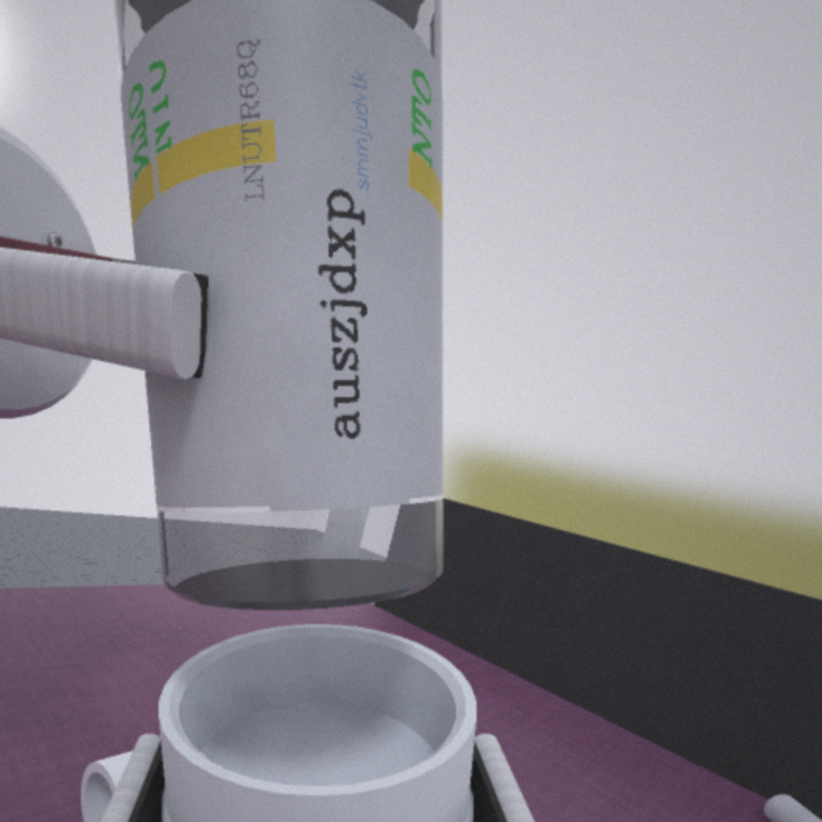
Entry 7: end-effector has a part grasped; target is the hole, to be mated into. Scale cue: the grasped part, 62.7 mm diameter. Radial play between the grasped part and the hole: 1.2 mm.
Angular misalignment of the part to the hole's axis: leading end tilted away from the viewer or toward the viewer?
toward
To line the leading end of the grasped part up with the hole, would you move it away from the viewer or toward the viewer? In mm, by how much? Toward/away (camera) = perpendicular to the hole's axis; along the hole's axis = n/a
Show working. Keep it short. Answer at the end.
Leading end at [304, 578], hole at [317, 685]
Gap along the axis ≈ 26.2 mm
Pushed straight in, it lands at [305, 679]
Its miss has a component of 6.6 px away from the viewer
Scale that way ≈ 2.09 px/mm
Offset = 6.6 / 2.09 = 3.2 mm
=> toward, 3.2 mm
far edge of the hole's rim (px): [316, 630]
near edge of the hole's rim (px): [320, 778]
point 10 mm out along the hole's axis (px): [317, 647]
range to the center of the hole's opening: 12.8 cm
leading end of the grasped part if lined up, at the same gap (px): [317, 582]
